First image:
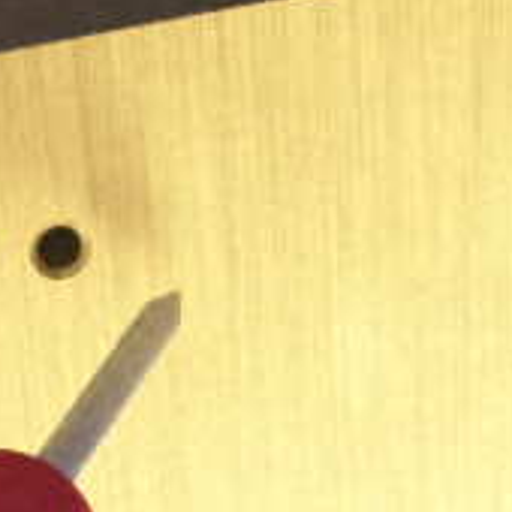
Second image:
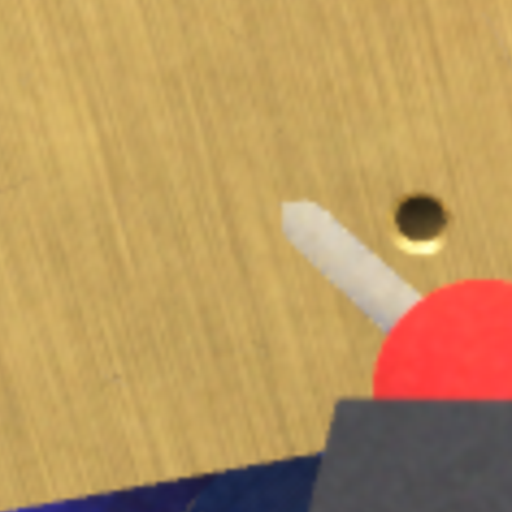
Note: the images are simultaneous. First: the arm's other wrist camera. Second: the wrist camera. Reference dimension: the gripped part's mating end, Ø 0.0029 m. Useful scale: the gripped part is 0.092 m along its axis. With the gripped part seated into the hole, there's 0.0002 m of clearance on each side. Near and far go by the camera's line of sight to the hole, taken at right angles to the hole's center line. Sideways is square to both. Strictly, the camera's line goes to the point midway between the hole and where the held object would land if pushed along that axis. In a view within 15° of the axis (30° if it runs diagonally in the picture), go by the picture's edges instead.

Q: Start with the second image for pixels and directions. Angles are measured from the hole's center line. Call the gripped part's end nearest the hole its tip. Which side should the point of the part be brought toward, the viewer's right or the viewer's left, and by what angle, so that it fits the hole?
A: The viewer's right, 21.8°
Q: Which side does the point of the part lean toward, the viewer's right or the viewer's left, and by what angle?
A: The viewer's left, 21.8°
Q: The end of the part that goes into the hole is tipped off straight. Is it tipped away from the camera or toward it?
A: away
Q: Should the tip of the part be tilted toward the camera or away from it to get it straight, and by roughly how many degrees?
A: Toward the camera, 12.9°
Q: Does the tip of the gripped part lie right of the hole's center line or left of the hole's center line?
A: Left
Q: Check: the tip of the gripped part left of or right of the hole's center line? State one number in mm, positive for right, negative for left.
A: -8
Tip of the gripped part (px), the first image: (177, 292)
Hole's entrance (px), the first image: (60, 250)
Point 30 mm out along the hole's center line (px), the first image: (119, 433)
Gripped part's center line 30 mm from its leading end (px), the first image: (40, 490)
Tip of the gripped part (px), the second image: (284, 204)
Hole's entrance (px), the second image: (419, 223)
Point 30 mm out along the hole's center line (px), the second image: (362, 419)
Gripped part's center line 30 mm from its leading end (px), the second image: (438, 347)
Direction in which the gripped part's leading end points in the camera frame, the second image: [-0.42, -0.24, 0.87]
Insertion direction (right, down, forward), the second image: [0.00, -0.34, 0.94]
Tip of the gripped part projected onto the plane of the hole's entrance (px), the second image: (289, 192)
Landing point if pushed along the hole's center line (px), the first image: (173, 280)
